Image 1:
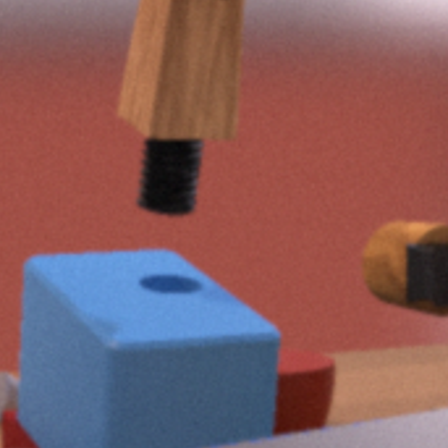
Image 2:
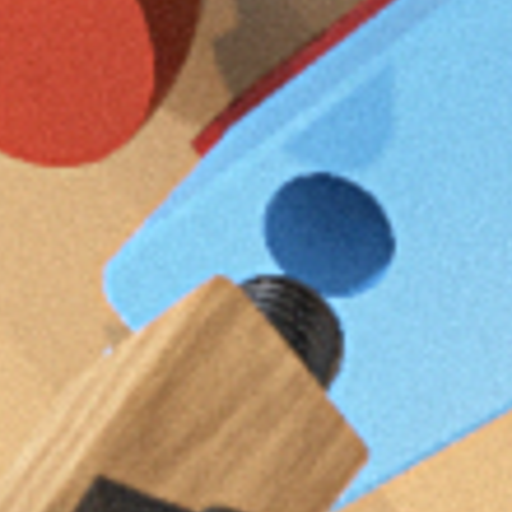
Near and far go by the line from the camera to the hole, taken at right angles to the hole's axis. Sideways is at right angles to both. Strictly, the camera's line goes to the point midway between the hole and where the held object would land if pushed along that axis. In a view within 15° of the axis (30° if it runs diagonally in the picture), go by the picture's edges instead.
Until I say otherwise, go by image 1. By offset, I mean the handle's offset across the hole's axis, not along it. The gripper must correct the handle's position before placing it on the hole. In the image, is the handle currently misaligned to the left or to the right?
To the left

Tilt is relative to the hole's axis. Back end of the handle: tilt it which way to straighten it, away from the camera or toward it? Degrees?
Away from the camera, 2°

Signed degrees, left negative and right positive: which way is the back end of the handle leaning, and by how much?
+4°

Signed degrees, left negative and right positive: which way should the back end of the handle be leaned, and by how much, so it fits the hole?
-4°

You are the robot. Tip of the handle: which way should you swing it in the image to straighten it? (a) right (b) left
a
